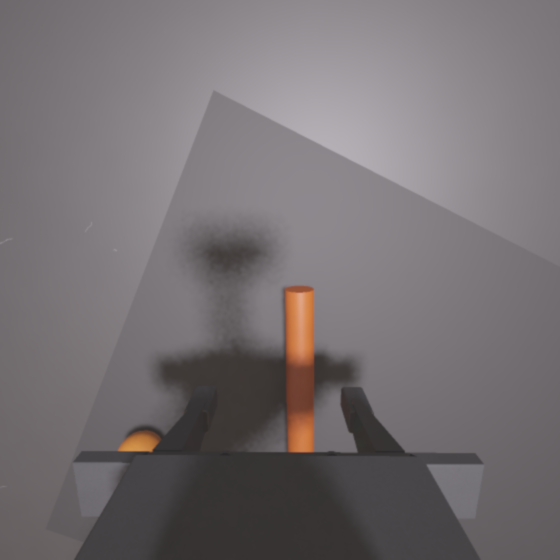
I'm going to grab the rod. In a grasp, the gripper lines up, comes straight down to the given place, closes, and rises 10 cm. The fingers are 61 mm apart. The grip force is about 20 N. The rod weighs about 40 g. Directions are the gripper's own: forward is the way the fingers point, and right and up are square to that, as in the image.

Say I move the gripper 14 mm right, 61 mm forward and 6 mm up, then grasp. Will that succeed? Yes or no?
Yes

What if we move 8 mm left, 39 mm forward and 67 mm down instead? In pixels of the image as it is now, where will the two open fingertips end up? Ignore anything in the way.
[219, 453] and [311, 453]

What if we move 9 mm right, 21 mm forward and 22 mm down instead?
[242, 409] and [348, 410]

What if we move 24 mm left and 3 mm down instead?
[169, 401] and [292, 401]
